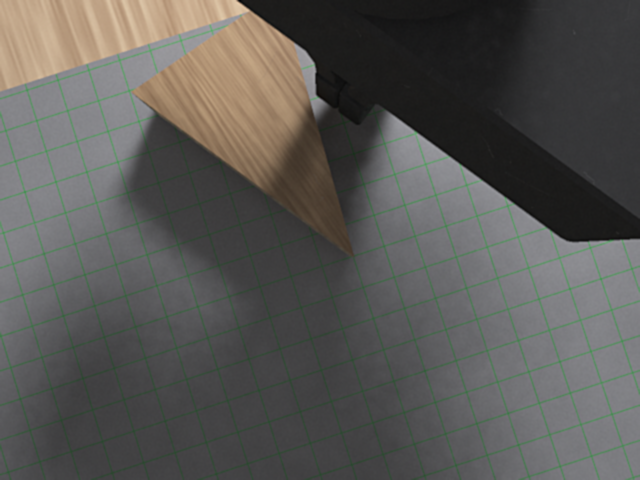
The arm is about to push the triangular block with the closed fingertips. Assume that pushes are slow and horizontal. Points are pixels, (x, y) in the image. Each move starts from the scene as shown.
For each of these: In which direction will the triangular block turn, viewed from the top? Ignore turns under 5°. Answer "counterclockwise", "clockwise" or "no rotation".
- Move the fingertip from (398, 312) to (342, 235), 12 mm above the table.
no rotation
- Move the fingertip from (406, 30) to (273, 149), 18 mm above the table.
clockwise
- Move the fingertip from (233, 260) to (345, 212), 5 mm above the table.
counterclockwise
